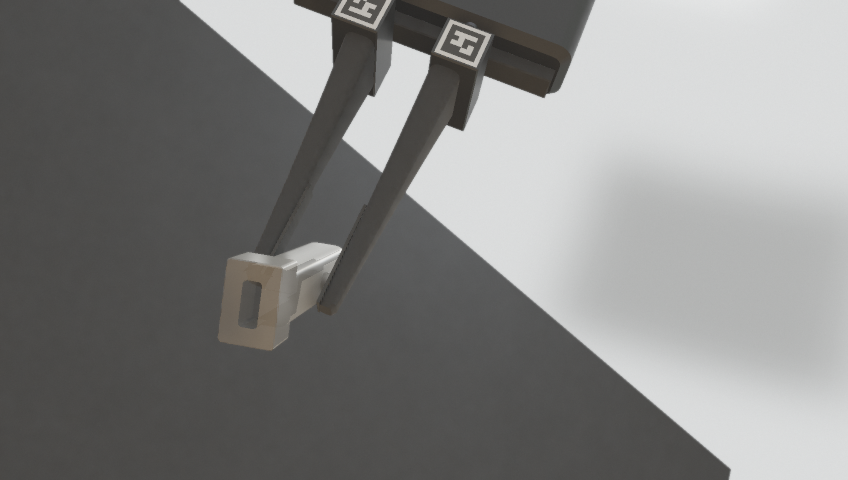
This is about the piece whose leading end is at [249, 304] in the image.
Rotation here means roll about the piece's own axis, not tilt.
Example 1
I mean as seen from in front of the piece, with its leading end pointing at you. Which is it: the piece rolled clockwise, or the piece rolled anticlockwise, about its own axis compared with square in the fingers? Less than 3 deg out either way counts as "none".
anticlockwise
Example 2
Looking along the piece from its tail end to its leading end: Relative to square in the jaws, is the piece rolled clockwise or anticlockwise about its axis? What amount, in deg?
clockwise, 12.5 deg
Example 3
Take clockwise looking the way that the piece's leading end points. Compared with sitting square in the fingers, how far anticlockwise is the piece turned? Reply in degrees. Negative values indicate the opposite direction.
-12.5
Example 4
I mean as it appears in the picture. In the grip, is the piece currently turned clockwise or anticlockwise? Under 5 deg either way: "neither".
anticlockwise
